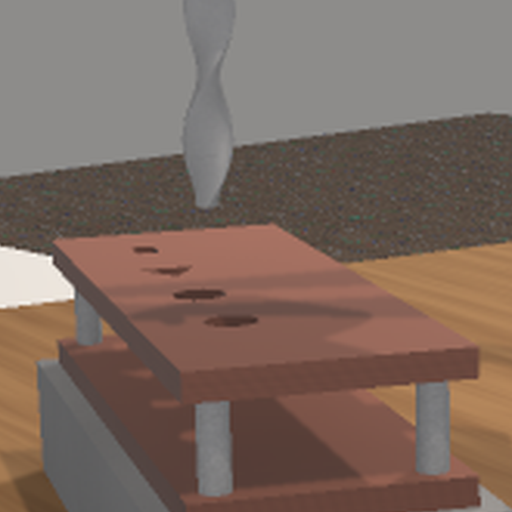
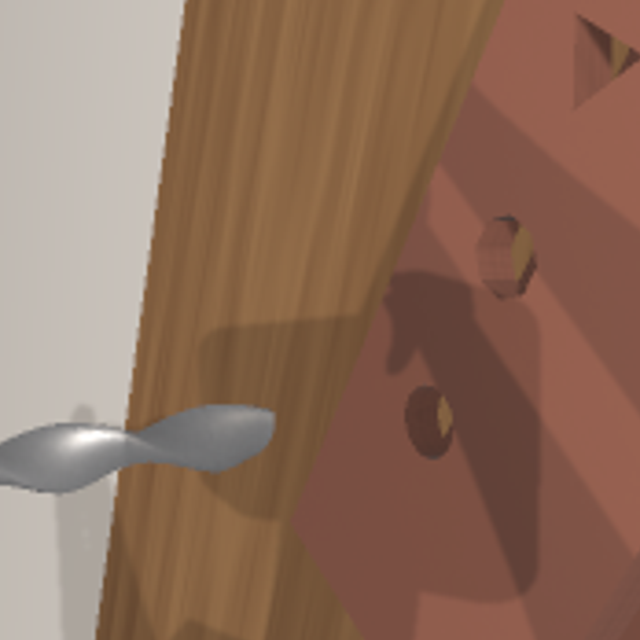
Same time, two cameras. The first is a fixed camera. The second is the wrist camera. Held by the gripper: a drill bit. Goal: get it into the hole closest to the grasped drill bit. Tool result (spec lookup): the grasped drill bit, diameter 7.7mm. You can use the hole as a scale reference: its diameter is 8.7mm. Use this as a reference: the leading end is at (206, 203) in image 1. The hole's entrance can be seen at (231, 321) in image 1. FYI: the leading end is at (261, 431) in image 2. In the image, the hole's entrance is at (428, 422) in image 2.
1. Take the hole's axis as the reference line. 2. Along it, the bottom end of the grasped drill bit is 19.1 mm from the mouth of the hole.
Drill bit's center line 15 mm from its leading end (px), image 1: (208, 104)
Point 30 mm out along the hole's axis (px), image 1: (224, 127)
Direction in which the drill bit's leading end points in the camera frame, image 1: [-0.02, 0.95, 0.32]
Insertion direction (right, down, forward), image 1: [0.04, 0.95, 0.30]
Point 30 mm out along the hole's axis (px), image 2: (200, 437)
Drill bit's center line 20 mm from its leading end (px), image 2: (107, 452)
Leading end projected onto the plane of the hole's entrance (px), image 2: (400, 422)
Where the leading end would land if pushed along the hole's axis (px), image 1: (211, 327)
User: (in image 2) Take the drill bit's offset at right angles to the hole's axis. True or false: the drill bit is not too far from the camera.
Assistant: False
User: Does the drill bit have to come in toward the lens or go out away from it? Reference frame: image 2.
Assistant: in
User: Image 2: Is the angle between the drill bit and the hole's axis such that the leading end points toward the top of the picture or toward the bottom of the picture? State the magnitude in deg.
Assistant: Up, 3.3°
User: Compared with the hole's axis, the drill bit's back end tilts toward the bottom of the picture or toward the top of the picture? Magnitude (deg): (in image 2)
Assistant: Down, 3.3°
